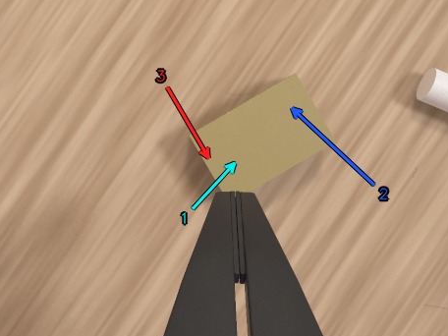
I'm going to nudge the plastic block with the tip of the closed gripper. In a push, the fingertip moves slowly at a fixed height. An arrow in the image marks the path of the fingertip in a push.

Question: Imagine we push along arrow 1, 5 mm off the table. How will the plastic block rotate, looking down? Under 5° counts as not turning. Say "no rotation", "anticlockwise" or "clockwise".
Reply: no rotation
